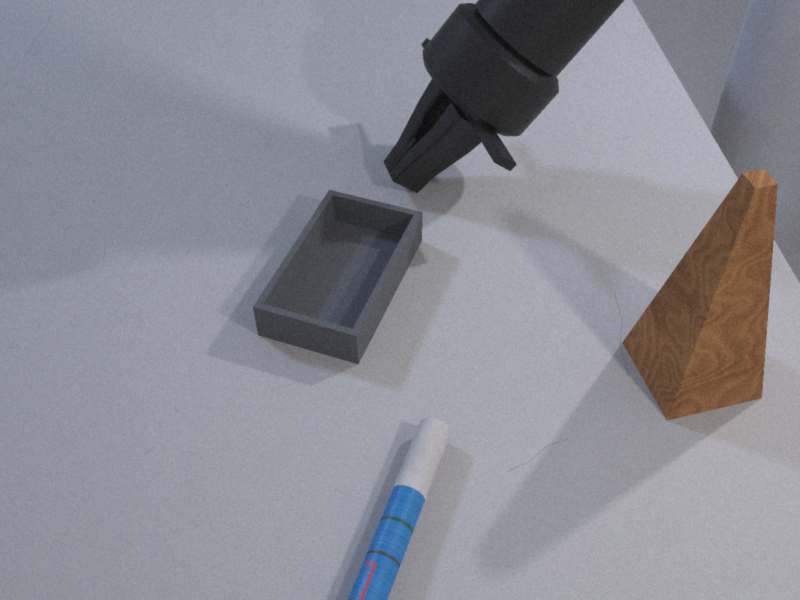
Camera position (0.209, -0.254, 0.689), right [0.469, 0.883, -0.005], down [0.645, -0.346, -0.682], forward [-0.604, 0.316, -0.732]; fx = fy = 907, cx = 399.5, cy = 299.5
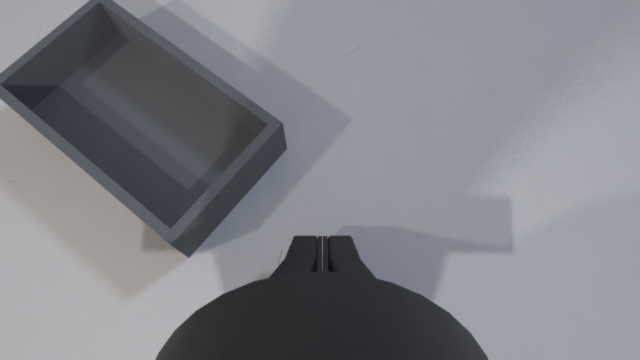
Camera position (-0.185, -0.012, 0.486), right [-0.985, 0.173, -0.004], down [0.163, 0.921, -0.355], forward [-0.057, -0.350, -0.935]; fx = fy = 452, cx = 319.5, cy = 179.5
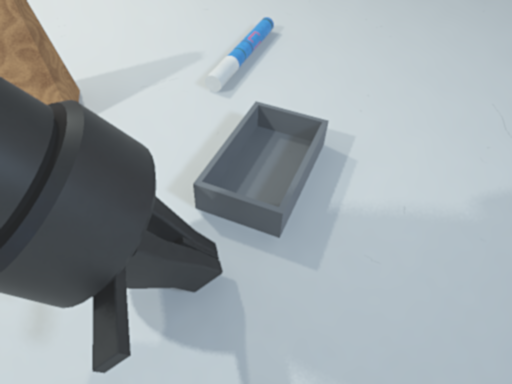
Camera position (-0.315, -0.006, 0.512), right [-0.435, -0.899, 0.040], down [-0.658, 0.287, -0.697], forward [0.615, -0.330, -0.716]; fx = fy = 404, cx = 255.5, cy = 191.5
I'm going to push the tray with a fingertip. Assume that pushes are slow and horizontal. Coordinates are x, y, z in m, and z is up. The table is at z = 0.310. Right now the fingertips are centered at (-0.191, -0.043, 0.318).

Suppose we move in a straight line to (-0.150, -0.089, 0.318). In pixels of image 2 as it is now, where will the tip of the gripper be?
(202, 165)

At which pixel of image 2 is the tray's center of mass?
(145, 122)

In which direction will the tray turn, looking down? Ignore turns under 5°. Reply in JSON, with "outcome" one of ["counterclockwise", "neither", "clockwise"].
{"outcome": "neither"}

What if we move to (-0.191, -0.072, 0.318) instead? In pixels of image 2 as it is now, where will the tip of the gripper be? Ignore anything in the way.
(309, 189)
